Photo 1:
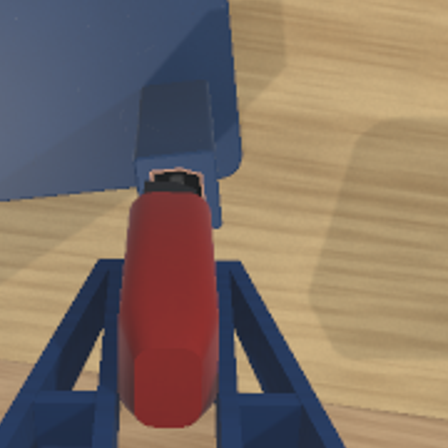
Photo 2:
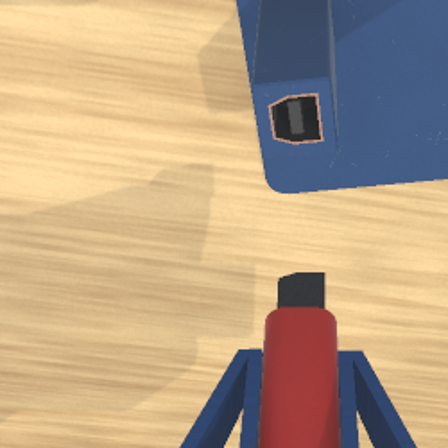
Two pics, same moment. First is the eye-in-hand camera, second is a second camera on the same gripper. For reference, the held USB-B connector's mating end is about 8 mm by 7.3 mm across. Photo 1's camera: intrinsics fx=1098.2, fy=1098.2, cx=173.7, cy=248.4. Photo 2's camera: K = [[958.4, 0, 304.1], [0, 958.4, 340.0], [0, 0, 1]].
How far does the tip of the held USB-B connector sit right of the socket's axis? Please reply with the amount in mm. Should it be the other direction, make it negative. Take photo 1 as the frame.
-1.3
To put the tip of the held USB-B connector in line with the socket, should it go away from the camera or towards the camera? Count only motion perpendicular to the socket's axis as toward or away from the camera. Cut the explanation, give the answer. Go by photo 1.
away
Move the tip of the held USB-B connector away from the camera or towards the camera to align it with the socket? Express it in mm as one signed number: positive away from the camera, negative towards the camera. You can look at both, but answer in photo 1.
11.6
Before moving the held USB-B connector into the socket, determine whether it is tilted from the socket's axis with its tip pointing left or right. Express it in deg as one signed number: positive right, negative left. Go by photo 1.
0
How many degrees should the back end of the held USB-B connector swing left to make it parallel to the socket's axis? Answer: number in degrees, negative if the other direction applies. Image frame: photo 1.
0
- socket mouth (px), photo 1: x=178, y=194
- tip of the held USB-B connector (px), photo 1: x=170, y=207
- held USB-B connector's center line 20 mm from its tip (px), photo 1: x=169, y=268
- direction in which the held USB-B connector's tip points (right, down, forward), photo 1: [0.00, -0.41, 0.91]
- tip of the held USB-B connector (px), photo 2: x=301, y=291
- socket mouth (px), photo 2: x=295, y=119
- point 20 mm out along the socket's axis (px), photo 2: x=294, y=181
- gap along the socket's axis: 33.9 mm
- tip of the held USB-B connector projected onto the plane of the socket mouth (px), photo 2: x=302, y=175
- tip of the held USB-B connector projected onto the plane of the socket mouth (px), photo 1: x=171, y=130
